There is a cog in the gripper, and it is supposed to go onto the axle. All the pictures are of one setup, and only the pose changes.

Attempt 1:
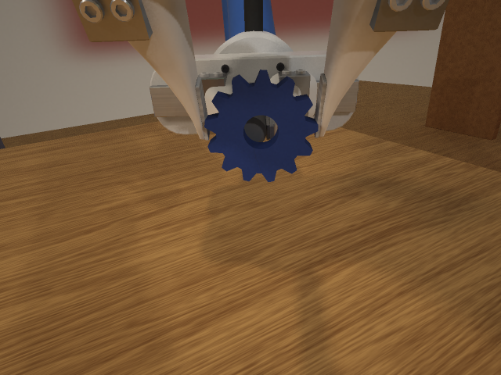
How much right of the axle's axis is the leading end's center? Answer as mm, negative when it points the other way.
4.2
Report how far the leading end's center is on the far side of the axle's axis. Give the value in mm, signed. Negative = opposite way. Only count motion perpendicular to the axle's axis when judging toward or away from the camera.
-3.6
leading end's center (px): (260, 126)
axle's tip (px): (250, 134)

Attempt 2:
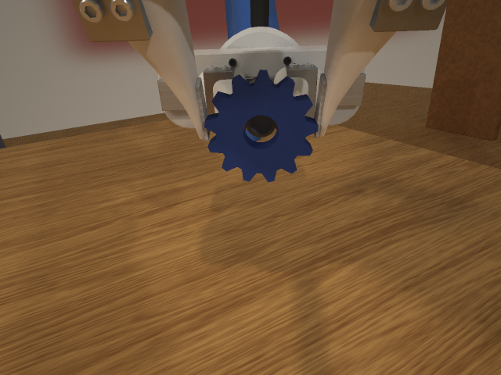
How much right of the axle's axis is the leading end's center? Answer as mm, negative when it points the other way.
0.0
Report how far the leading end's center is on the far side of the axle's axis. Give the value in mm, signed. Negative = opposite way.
0.0
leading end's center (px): (260, 126)
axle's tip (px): (260, 123)

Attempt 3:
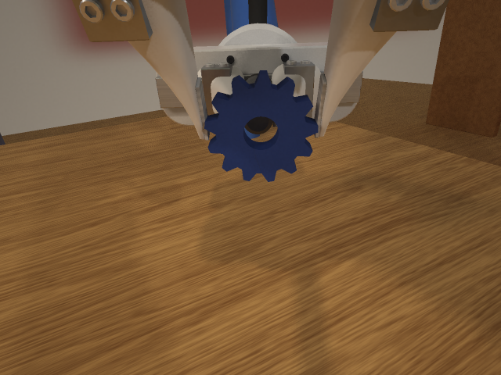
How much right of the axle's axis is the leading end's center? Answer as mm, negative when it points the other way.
1.4
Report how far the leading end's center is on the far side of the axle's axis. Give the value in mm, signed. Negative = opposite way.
0.7
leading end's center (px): (260, 126)
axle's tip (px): (257, 121)

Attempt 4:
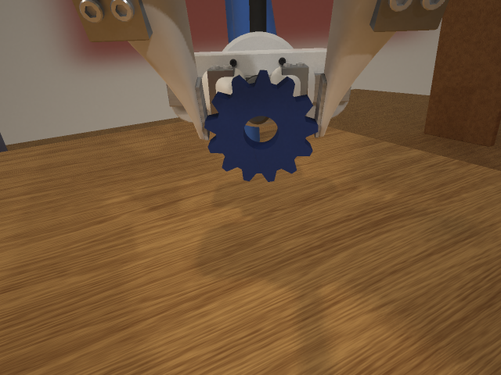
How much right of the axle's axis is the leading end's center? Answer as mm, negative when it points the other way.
1.5
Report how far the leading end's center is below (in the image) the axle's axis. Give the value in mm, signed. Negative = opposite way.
-0.4
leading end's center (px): (260, 126)
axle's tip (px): (257, 112)

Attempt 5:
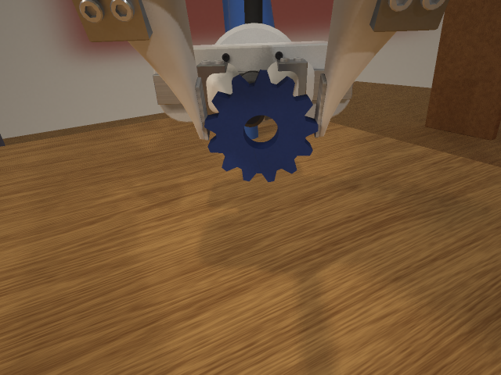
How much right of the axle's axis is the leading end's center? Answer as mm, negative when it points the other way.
4.9
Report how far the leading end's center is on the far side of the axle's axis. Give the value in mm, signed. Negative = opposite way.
2.1
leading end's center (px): (260, 126)
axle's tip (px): (250, 113)

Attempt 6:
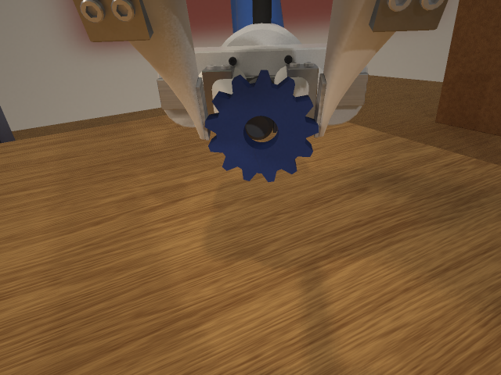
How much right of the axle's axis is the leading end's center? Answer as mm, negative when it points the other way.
1.8
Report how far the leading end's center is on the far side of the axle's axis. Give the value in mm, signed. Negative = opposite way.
-0.6
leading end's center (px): (261, 126)
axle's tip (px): (257, 126)

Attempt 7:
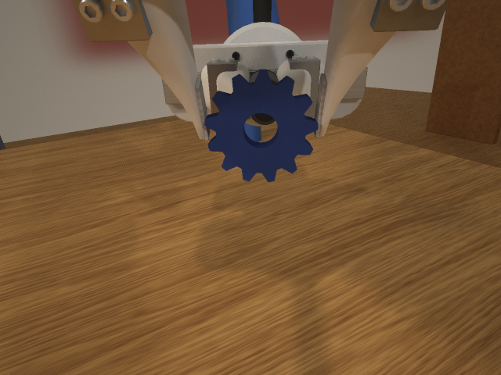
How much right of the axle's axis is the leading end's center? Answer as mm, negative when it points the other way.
-1.7
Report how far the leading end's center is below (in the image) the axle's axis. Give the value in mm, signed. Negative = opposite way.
4.7
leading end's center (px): (260, 126)
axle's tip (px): (264, 111)

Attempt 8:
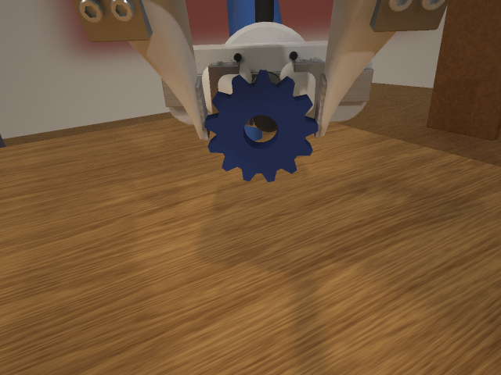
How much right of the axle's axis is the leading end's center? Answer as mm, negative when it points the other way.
-3.6
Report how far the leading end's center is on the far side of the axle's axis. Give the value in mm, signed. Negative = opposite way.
2.9
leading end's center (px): (260, 126)
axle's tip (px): (269, 118)
